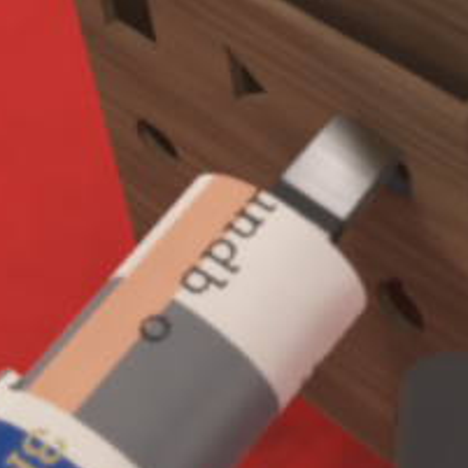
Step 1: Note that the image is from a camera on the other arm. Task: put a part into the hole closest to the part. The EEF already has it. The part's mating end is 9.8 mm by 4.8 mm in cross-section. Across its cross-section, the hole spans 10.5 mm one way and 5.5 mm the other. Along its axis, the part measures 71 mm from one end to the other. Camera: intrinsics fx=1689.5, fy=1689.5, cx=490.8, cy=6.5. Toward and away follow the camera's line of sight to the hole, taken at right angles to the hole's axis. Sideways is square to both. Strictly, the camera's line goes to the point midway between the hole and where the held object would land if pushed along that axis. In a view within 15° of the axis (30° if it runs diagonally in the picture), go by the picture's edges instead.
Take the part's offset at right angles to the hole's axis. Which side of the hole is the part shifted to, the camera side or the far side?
The camera side, 3.8 mm.
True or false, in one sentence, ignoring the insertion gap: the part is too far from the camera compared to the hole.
False, it is not too far from the camera.
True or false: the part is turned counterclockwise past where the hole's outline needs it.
False
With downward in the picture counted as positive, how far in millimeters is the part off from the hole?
-3.7 mm
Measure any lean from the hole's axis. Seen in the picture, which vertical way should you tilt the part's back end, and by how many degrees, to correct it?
Up, 13°
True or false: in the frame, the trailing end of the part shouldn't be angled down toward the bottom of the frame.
True
